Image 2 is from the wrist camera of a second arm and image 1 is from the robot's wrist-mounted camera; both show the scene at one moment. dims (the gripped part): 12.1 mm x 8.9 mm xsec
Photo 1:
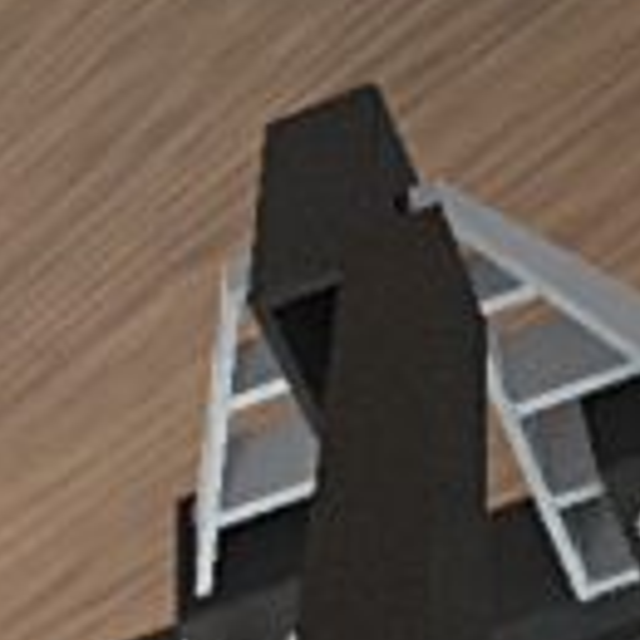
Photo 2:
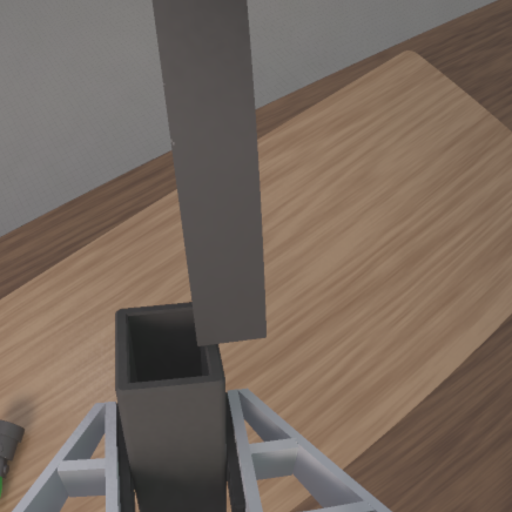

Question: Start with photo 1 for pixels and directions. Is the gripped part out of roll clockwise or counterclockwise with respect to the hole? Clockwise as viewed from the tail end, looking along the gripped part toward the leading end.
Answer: Clockwise

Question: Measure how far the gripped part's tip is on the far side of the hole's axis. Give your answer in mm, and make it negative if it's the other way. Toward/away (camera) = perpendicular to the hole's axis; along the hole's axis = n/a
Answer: -7

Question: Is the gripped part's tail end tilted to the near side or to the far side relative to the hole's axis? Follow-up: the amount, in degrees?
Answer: 1° to the far side

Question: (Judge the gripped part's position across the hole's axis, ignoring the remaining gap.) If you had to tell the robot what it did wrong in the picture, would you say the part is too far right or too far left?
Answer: I'd say it's too far right.

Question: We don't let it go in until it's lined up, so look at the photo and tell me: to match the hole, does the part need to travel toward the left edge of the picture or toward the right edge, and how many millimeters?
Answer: Toward the left edge, 6 mm

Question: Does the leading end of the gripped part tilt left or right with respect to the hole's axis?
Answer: Right

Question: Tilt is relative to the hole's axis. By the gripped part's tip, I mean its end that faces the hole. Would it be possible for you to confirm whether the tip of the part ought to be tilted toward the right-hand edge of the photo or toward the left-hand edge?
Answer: It ought to be tilted toward the left-hand edge.
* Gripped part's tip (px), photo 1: [417, 277]
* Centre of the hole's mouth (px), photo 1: [347, 349]
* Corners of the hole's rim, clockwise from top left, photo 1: [269, 308], [369, 269], [424, 389], [327, 425]
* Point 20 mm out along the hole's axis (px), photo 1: [347, 458]
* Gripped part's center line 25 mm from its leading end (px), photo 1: [409, 416]
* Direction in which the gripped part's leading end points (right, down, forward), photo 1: [0.01, -0.59, 0.81]
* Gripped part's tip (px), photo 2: [227, 312]
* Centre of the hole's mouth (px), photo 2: [166, 342]
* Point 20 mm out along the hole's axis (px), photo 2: [153, 207]
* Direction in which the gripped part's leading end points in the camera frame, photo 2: [0.12, 0.84, 0.53]
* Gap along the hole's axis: 0 mm
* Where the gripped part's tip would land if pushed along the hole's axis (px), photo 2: [227, 314]
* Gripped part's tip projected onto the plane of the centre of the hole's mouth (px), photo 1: [416, 275]
